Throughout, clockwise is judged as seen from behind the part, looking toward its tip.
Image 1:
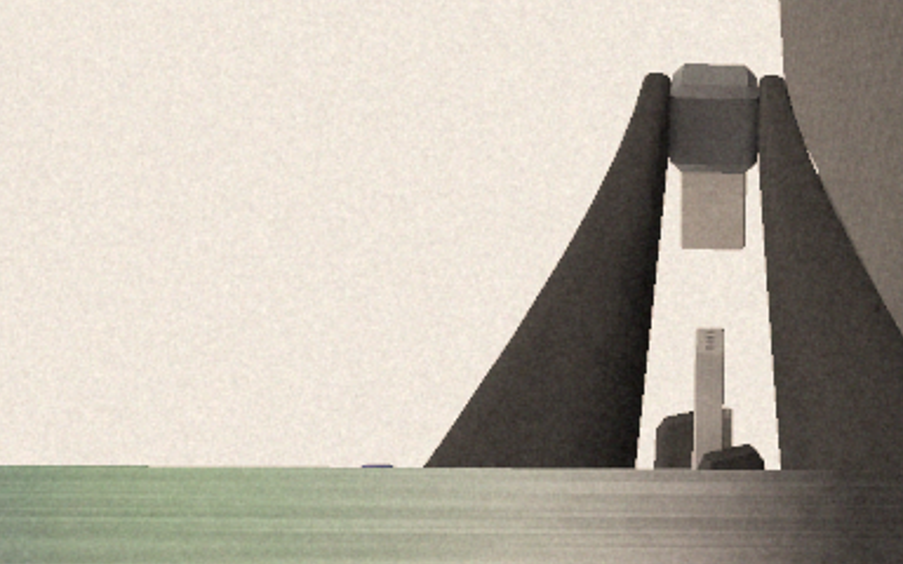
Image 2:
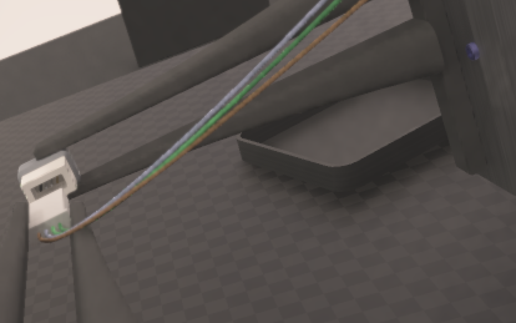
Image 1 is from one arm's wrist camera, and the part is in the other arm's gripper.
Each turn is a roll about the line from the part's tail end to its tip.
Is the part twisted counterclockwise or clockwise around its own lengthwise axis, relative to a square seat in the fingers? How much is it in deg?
counterclockwise, 27°
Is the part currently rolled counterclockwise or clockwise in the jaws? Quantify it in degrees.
counterclockwise, 27°
